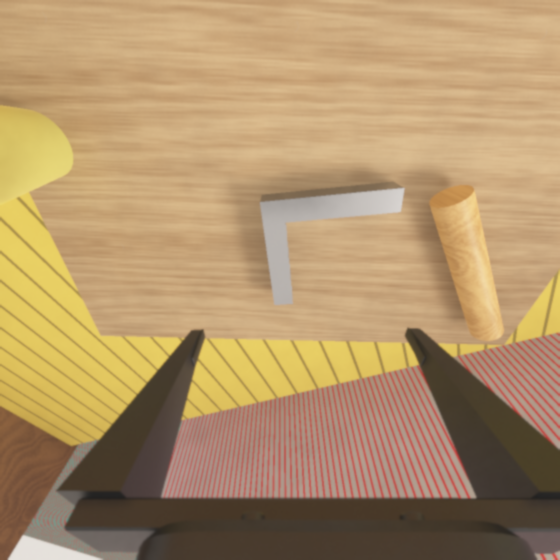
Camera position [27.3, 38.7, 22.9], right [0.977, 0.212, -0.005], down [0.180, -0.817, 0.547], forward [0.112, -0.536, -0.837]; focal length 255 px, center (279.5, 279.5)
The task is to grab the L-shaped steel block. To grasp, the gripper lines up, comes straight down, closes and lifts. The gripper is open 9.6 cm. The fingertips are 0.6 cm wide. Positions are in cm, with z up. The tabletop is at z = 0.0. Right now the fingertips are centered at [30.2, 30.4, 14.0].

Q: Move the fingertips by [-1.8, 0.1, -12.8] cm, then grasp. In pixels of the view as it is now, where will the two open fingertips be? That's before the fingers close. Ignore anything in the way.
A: [221, 225] and [329, 224]

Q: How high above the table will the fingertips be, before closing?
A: 1.2 cm

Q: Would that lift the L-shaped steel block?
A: Yes.
